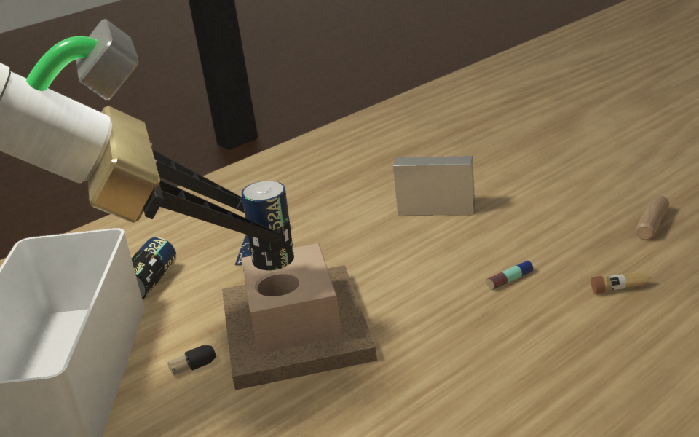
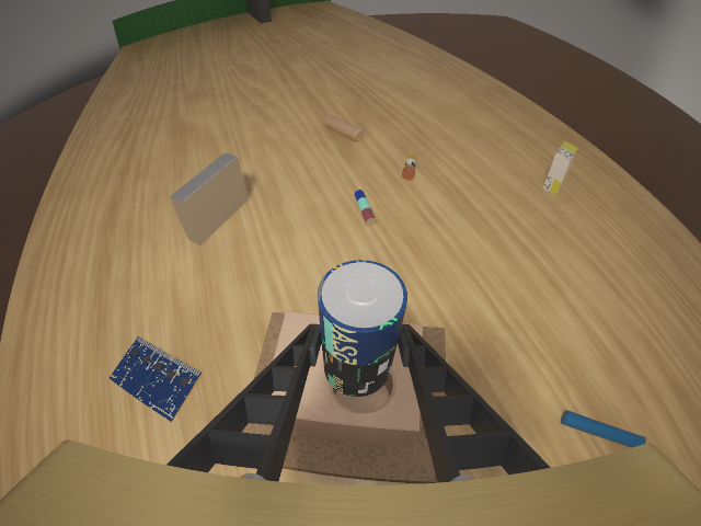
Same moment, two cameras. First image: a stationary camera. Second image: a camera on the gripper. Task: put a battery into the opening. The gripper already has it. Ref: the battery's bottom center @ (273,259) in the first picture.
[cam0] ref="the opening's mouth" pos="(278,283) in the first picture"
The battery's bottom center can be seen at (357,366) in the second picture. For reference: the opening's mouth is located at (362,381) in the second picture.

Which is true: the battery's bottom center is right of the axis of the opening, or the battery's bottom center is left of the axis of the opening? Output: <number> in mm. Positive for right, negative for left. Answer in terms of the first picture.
-0.4
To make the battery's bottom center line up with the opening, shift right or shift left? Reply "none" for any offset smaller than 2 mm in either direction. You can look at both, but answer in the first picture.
none
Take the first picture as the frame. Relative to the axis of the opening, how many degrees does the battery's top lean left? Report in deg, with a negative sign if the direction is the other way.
-2
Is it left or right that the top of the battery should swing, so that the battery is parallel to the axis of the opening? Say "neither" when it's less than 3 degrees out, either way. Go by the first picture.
neither
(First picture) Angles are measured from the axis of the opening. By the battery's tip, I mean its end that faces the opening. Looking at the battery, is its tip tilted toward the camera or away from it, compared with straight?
away
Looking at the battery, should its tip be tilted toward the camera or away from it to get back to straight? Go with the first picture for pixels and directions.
toward
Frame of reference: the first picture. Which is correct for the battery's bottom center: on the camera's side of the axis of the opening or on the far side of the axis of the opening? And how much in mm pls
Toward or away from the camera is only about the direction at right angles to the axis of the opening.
Far side, 2.9 mm
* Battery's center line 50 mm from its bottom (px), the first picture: (265,203)
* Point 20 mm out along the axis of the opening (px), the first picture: (274,261)
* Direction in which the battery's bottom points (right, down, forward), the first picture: [0.08, 0.87, 0.49]
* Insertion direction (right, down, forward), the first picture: [0.11, 0.88, 0.47]
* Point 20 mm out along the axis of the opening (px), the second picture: (363,367)
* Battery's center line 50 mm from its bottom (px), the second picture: (361,310)
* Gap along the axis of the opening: 20.6 mm
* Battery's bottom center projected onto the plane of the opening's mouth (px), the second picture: (357,381)
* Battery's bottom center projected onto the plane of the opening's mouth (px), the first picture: (277,281)
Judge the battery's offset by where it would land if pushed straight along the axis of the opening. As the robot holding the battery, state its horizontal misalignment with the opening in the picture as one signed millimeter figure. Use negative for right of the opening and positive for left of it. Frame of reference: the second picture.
+3.0 mm
